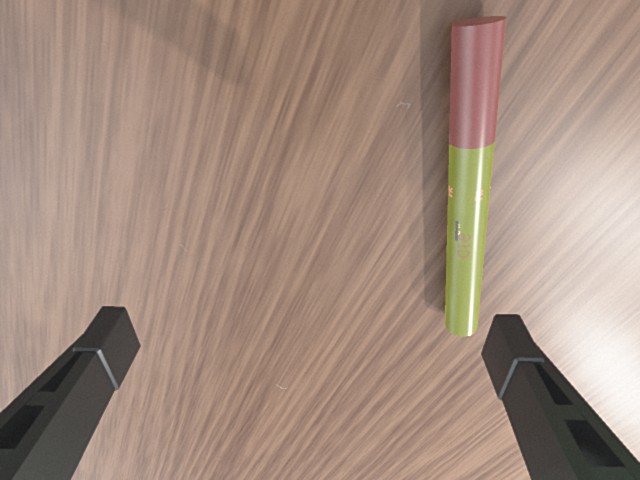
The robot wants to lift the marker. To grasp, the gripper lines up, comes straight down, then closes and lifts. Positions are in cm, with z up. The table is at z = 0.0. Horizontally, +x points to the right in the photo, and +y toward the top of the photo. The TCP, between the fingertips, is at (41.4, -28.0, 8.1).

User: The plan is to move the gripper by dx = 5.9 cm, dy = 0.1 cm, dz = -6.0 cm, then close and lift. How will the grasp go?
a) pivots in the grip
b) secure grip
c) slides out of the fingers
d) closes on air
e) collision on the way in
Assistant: d

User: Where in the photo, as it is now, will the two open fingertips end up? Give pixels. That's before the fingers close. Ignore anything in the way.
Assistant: (349, 211) and (593, 214)

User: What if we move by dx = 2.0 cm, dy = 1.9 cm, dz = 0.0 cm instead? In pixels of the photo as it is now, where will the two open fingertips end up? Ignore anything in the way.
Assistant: (197, 272) and (595, 279)

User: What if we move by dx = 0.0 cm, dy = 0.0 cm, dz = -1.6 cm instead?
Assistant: (157, 286) and (468, 292)

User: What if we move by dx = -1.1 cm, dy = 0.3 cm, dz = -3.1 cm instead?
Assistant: (139, 248) and (423, 253)

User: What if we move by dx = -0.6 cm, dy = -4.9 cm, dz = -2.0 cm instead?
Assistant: (175, 377) and (421, 383)

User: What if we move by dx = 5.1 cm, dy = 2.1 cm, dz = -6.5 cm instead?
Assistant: (329, 157) and (585, 159)

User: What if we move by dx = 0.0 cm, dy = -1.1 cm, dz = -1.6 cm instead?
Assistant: (164, 313) and (461, 319)
